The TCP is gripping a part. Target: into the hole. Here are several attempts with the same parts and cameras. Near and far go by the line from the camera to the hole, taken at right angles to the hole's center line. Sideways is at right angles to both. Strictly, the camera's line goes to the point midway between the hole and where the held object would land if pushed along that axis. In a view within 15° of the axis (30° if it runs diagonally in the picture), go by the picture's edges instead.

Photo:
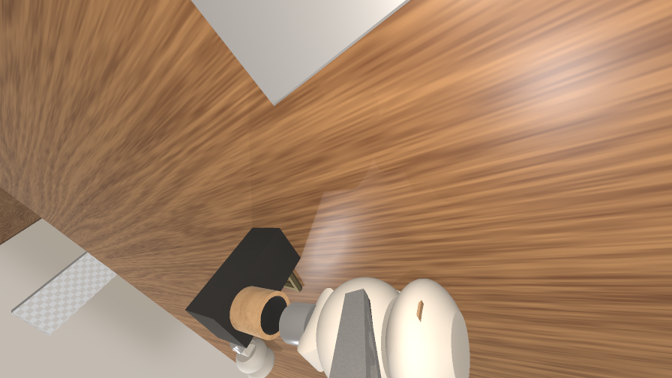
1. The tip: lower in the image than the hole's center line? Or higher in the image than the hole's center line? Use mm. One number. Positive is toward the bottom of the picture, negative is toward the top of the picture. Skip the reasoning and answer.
1.1
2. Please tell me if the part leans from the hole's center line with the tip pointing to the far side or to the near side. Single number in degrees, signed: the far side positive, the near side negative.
4
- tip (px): [292, 322]
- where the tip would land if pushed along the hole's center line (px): [272, 317]

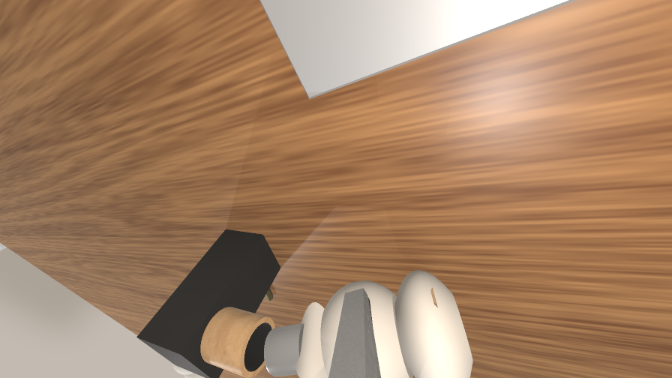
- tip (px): [274, 351]
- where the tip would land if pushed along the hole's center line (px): [263, 347]

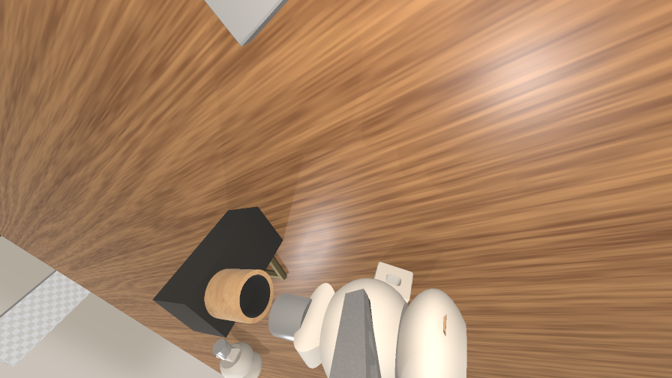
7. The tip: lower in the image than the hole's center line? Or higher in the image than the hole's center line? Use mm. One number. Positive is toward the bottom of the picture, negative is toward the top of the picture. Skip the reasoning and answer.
5.7
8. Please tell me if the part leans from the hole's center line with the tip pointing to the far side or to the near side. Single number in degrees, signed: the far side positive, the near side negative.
-10
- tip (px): [280, 313]
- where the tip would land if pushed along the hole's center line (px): [264, 311]

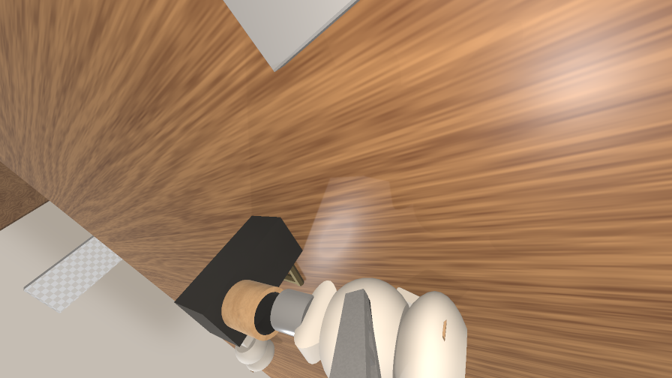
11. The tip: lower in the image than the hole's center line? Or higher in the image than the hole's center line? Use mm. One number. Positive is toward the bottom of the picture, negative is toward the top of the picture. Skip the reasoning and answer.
-2.8
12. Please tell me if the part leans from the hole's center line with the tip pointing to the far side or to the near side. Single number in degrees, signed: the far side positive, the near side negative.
-11
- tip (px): [282, 308]
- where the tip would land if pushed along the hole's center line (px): [275, 306]

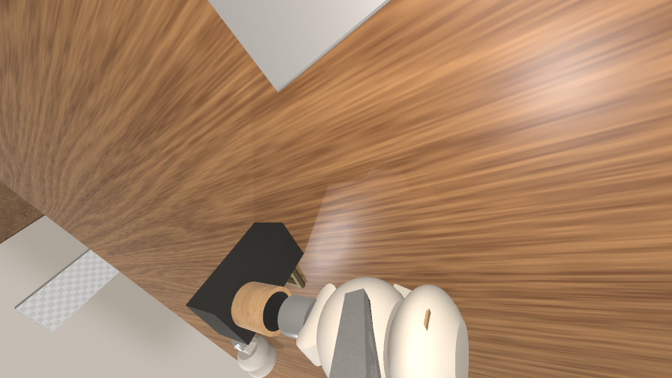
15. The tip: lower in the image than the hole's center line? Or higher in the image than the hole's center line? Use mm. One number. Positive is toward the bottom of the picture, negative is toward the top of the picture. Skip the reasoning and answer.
0.0
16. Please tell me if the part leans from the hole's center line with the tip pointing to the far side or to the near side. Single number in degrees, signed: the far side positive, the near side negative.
0
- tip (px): [290, 314]
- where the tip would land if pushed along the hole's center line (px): [277, 311]

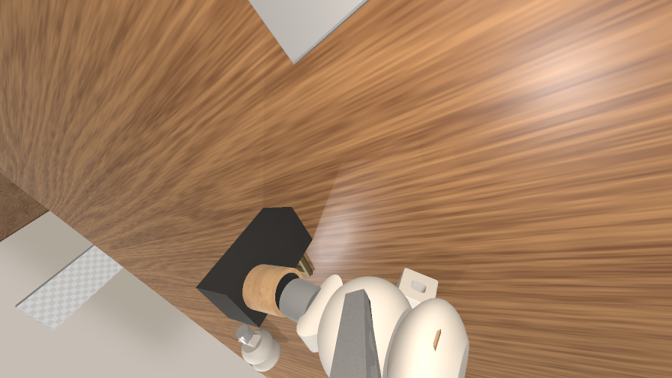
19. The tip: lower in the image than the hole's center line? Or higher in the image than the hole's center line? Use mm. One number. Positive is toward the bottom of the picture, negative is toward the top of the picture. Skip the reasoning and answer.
1.5
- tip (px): [292, 296]
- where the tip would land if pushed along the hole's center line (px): [287, 295]

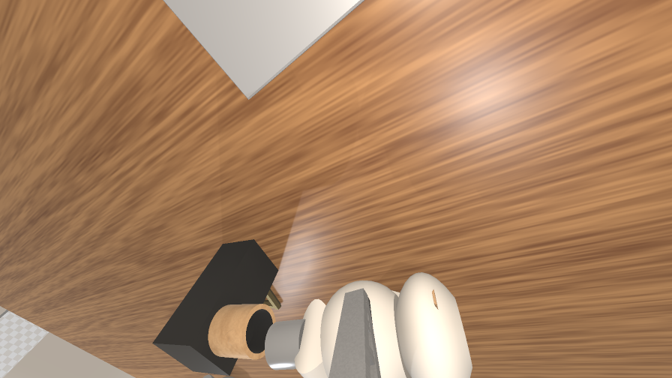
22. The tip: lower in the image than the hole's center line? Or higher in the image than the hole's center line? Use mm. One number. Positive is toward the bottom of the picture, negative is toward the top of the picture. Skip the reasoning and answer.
4.8
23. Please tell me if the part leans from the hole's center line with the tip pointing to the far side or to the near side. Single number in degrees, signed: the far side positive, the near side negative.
-7
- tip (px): [275, 345]
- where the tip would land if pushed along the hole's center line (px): [253, 343]
